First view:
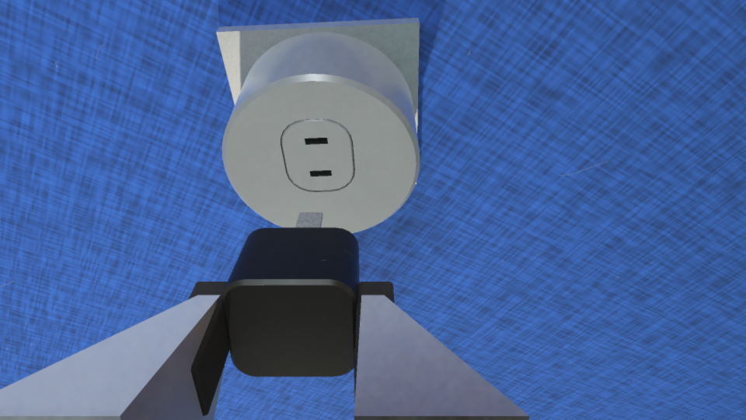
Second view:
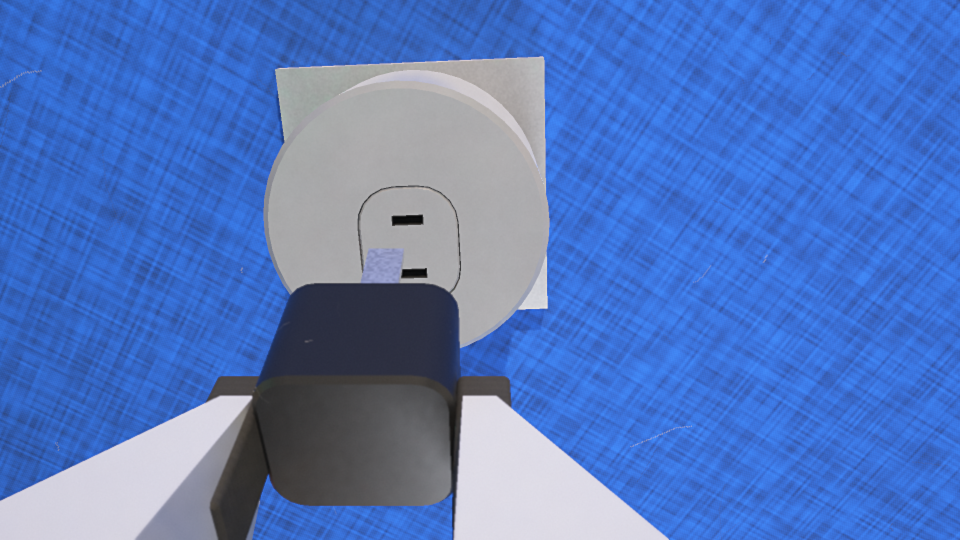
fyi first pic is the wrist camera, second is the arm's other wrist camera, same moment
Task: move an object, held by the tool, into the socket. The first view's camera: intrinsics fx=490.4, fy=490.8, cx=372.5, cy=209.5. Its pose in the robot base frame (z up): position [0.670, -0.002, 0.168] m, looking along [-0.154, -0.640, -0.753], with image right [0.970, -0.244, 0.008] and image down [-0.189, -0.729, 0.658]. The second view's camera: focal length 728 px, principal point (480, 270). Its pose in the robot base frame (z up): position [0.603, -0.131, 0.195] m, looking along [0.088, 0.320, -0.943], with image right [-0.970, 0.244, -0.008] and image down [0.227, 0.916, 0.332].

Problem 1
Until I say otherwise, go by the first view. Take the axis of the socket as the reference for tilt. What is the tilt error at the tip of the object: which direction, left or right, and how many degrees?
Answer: Right, 2.8°
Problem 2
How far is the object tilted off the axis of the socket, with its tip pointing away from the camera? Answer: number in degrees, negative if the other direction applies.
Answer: 14.2
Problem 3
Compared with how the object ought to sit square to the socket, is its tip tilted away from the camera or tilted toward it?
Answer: Away from the camera
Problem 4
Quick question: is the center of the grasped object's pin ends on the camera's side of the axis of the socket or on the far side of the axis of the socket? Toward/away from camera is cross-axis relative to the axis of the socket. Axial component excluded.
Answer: Far side
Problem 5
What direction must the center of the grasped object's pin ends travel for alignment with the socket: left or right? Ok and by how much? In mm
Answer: Left, 1 mm
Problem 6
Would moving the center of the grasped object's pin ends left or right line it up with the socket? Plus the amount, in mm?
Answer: Left, 1 mm
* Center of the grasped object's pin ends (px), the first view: (312, 234)
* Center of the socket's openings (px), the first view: (318, 157)
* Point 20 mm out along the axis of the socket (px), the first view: (313, 197)
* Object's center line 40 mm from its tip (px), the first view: (291, 330)
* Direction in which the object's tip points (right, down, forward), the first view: [0.00, -0.45, 0.89]
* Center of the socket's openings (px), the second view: (409, 247)
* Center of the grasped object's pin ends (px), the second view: (389, 279)
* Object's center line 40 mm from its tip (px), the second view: (358, 443)
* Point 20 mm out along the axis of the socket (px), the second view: (399, 277)
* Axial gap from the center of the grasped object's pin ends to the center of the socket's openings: 32 mm
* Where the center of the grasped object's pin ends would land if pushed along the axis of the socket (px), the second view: (407, 231)
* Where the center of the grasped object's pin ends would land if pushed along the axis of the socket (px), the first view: (320, 167)
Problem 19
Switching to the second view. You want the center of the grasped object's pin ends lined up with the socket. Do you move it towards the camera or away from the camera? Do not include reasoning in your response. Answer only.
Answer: Away
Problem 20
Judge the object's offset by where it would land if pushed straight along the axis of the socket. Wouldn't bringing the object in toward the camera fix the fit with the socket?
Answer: No
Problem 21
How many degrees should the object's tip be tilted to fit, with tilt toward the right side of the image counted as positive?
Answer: 5.2°
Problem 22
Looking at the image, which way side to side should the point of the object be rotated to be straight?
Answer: Right
